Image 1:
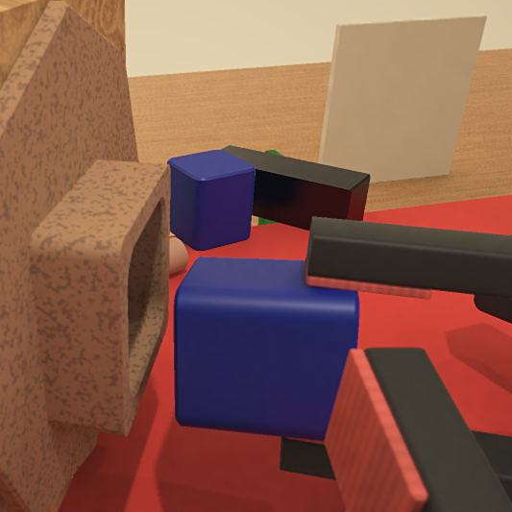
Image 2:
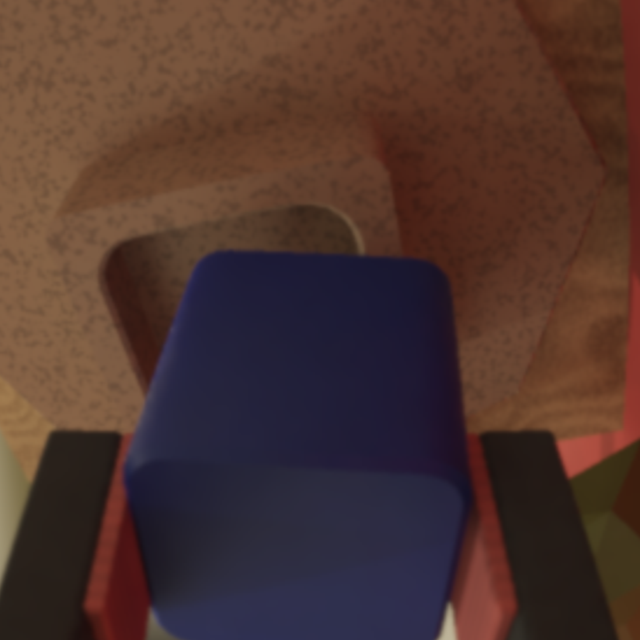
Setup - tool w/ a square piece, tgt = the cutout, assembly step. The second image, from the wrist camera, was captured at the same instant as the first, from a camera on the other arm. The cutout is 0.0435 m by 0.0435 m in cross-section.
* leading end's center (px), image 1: (187, 337)
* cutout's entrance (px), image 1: (149, 294)
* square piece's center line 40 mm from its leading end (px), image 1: (335, 347)
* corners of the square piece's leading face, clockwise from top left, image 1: (197, 256), (198, 369), (175, 428), (172, 295)
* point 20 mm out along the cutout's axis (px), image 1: (221, 302)
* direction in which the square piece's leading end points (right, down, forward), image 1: [-0.96, -0.05, 0.27]
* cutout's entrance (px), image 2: (247, 331)
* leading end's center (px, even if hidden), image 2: (319, 355)
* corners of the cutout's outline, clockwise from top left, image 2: (89, 249), (347, 199), (388, 406), (167, 439)
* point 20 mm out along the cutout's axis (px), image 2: (238, 405)
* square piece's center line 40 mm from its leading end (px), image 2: (297, 549)
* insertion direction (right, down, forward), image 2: [0.01, -0.60, 0.80]
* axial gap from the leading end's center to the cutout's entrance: 11 mm
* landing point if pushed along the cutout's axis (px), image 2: (319, 317)
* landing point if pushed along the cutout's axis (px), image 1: (149, 332)

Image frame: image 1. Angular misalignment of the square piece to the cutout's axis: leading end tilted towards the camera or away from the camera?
away

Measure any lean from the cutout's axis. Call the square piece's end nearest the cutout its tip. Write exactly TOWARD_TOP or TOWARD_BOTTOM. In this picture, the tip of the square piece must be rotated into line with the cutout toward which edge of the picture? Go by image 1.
TOWARD_TOP

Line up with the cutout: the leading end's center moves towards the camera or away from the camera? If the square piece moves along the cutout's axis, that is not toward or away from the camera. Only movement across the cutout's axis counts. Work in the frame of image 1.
towards

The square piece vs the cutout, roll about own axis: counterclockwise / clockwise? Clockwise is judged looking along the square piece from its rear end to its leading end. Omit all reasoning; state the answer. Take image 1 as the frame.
clockwise
